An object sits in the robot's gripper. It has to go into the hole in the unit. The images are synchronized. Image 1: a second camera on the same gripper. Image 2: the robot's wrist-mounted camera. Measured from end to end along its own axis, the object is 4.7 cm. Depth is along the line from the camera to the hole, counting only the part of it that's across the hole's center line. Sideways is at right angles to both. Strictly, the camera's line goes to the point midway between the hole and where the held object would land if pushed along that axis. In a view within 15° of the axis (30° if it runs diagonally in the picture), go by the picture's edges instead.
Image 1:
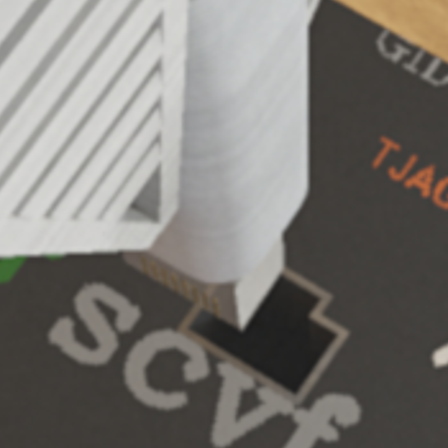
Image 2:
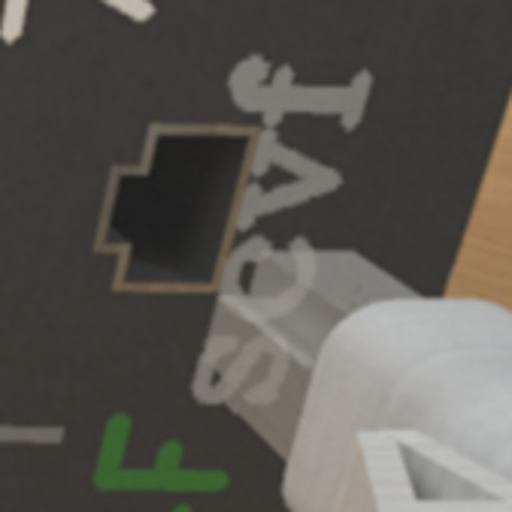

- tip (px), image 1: [204, 265]
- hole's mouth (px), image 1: [262, 331]
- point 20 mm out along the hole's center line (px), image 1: [254, 242]
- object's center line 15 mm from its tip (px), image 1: [189, 183]
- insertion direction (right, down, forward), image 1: [0.01, 0.26, 0.97]
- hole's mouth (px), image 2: [185, 210]
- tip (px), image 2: [284, 325]
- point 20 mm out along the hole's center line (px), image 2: [306, 302]
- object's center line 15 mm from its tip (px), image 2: [394, 413]
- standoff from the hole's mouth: 15 mm
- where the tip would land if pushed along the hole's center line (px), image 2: [199, 257]
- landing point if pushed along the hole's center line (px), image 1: [215, 327]
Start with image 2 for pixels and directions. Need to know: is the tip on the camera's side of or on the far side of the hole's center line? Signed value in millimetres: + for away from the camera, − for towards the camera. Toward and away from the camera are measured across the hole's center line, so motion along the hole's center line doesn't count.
4
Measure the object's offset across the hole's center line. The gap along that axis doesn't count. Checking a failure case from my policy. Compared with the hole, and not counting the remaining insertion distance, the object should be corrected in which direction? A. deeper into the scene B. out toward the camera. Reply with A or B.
B
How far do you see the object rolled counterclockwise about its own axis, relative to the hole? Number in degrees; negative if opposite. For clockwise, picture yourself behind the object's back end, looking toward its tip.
1
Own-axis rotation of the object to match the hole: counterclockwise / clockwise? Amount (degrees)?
clockwise, 1°
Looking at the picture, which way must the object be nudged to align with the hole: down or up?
Up
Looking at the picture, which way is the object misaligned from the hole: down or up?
Down
